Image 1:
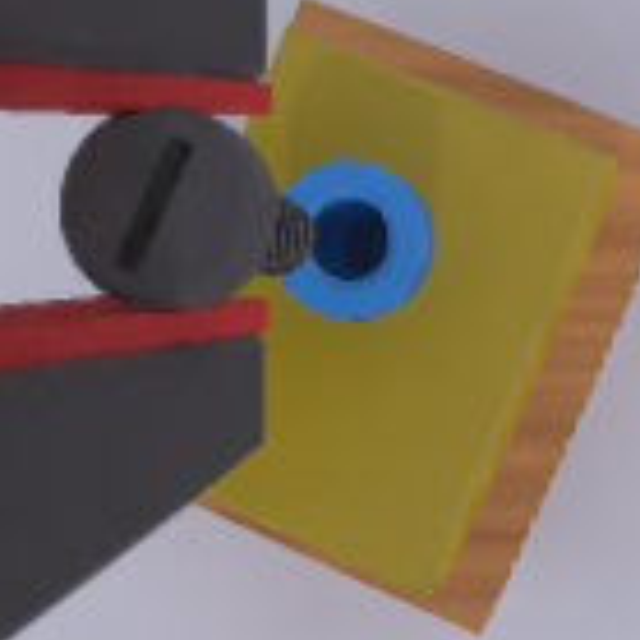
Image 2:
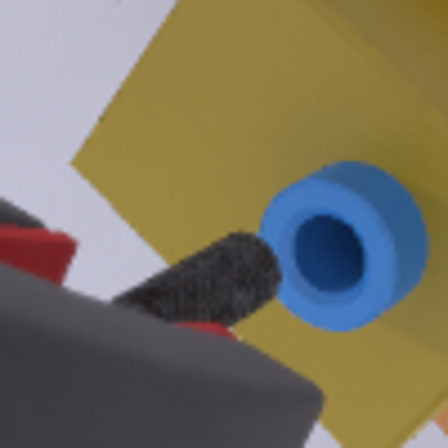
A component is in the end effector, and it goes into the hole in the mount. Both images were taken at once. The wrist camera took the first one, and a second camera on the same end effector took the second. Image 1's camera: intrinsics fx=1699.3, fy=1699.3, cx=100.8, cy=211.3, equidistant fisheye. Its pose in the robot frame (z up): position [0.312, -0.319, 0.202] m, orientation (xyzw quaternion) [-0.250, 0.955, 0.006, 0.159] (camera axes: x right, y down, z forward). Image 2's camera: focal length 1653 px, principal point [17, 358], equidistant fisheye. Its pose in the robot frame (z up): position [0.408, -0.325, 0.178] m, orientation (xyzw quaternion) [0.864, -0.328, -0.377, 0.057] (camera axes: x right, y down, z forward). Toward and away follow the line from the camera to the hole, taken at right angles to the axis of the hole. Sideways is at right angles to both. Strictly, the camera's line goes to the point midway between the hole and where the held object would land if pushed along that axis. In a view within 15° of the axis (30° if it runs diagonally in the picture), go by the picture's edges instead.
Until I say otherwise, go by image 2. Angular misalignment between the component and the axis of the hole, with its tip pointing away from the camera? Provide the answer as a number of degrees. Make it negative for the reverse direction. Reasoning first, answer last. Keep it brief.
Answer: If it were straight, the component would be seen about 36° from end-on
It's seen about 36° from end-on
Its rear end leans 36 - 36 = 0°
Answer: 0
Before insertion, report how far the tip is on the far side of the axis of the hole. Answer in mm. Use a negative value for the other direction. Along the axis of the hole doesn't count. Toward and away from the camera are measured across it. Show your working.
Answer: Tip at [248, 268], hole at [323, 257]
Gap along the axis ≈ 12.4 mm
Pushed straight in, it lands at [327, 221]
Its miss has a component of 22.4 px toward the camera
Scale that way ≈ 10.44 px/mm
Offset = 22.4 / 10.44 = 2.1 mm
Answer: -2.1
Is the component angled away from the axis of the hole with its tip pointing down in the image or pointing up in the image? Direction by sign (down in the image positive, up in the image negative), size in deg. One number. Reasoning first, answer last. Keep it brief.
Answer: Tip at [248, 268]
10 mm back along its center line: [174, 313]
If it were straight, that would be at [174, 313]
The difference has a component of 0.0 px up in the image
At about 14.6 px/mm, that's 0.0 / 14.6 = 0.0 mm
Its rear end leans asin(0.0 / 10) = 0° that way
Answer: 0
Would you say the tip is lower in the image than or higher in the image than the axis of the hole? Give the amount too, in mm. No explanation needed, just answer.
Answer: 2.3 mm higher
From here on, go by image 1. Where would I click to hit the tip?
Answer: [276, 236]
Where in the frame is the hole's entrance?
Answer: [346, 238]
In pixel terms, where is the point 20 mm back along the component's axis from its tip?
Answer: [209, 218]
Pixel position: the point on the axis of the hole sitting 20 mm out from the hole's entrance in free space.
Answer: [298, 222]
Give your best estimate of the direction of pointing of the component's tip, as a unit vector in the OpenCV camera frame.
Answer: [0.31, 0.07, 0.95]
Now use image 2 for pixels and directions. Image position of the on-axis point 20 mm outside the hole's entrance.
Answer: [189, 342]
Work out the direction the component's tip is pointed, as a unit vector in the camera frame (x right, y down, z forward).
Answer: [0.61, -0.35, 0.71]
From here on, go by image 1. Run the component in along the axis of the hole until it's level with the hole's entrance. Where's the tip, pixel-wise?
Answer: [308, 244]
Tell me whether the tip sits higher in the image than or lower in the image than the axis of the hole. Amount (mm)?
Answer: 0.4 mm lower
